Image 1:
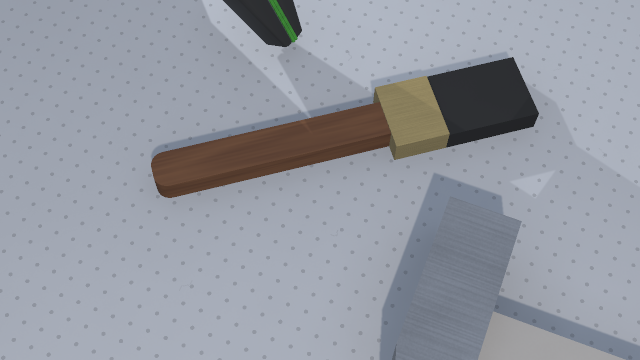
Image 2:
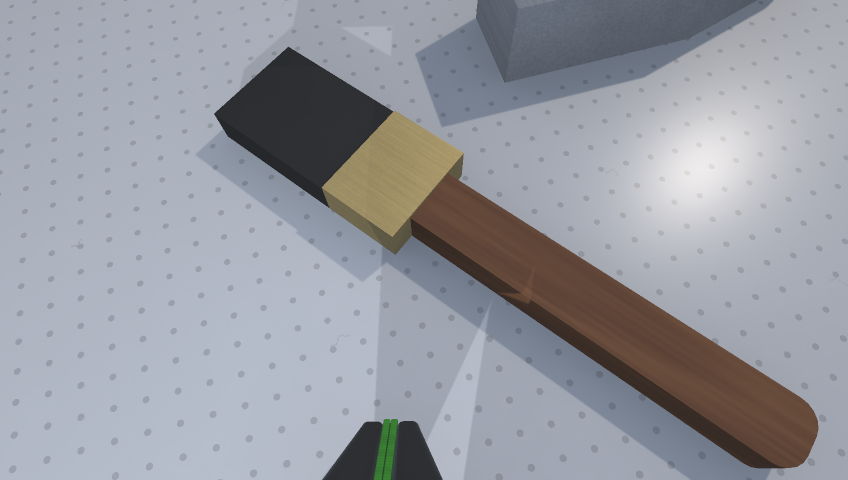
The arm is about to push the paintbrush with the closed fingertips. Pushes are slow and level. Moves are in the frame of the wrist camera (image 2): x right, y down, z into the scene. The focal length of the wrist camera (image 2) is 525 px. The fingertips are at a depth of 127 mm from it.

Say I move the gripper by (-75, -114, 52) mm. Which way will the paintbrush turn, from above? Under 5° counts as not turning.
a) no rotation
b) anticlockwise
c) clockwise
a
